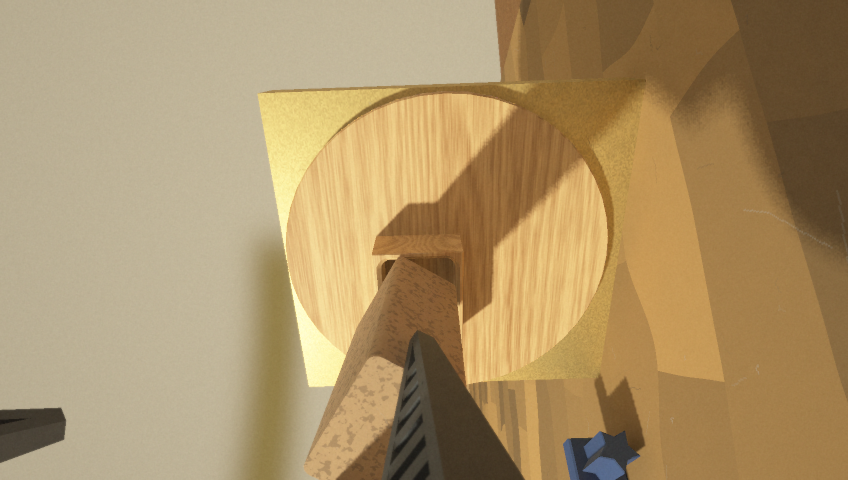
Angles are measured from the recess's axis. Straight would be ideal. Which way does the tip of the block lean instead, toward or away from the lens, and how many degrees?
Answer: Away from the lens, 7°

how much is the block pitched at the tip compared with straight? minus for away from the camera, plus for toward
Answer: -7°

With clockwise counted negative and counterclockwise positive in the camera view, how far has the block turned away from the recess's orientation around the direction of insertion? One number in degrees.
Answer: -31°

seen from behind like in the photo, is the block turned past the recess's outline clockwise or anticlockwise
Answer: clockwise

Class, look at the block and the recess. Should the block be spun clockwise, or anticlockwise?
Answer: anticlockwise

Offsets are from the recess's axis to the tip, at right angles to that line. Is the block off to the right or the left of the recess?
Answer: It's off to the left.

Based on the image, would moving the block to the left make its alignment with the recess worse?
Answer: Yes

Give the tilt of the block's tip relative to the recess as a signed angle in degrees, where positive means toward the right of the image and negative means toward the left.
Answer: +2°

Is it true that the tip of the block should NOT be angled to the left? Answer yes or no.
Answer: no

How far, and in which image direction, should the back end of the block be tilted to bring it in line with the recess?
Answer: 2° to the right
